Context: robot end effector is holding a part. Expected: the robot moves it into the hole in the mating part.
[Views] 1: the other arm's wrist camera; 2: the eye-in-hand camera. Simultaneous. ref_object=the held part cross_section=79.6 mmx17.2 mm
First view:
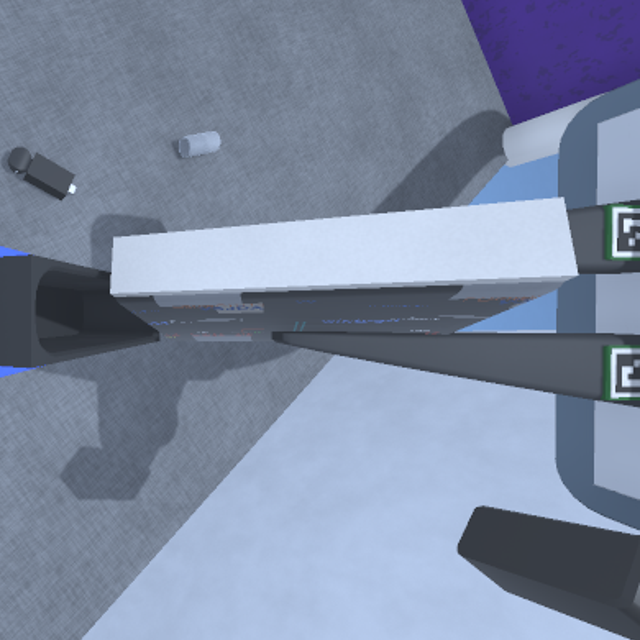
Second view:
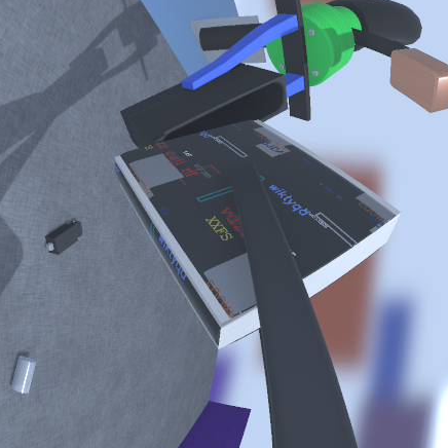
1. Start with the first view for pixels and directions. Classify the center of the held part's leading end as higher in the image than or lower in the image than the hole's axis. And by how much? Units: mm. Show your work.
Leading end at (152, 301), hole at (116, 311)
Gap along the axis ≈ 2.3 mm
Pushed straight in, it lands at (145, 301)
Its miss has a component of 9.8 px toward the top of the picture
Scale that way ≈ 3.13 px/mm
Offset = 9.8 / 3.13 = 3.1 mm
=> Higher, 3.1 mm
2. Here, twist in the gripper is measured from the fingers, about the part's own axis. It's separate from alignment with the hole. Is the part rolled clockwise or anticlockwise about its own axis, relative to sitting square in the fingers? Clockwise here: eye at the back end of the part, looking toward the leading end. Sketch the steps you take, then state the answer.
Across its leading end, its midline runs from (151, 326) to (153, 278)
Square in the fingers, that would run from (152, 326) to (151, 277)
So it's rolled about 12° clockwise
=> Clockwise
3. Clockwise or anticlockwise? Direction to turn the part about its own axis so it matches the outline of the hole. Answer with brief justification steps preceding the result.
Across its leading end, its midline runs from (151, 326) to (153, 278)
Matched to the hole, that would run from (152, 326) to (151, 277)
So it's rolled about 12° clockwise
=> Anticlockwise
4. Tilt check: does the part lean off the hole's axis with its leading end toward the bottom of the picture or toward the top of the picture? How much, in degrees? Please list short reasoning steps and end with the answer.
Leading end at (152, 301)
50 mm back along its center line: (311, 297)
If it were straight, that would be at (312, 300)
The difference has a component of 3.4 px toward the top of the picture
At about 3.32 px/mm, that's 3.4 / 3.32 = 1.0 mm
Its back end leans asin(1.0 / 50) = 1° that way, so its leading end points toward the bottom of the picture
=> Down, 1°
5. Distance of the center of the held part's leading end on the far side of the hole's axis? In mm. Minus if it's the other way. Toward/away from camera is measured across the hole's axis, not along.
25.7
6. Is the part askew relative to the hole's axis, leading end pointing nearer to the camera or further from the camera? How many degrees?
Nearer, 3°
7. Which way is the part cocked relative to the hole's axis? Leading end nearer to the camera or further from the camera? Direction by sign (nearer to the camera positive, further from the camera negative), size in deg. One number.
3
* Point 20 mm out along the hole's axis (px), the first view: (184, 312)
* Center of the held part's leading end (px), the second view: (193, 149)
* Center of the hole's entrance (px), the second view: (230, 120)
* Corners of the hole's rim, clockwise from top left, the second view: (158, 139), (282, 79), (285, 107), (169, 170)
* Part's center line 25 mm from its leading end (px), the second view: (220, 173)
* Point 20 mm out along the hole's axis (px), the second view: (255, 133)
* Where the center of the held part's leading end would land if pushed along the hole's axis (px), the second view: (191, 147)
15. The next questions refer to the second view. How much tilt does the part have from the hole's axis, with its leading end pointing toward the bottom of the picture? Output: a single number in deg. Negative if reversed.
-3
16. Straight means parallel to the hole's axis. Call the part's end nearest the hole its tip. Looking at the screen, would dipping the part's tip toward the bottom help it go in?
Yes
